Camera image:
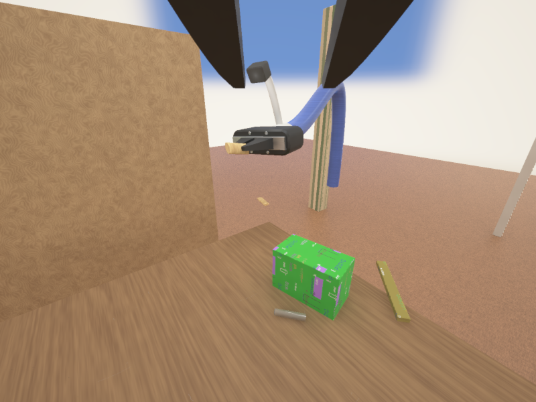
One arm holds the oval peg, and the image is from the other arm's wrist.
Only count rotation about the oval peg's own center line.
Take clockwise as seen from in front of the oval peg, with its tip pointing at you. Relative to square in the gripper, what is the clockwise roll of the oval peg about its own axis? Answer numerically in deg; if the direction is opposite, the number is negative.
-21
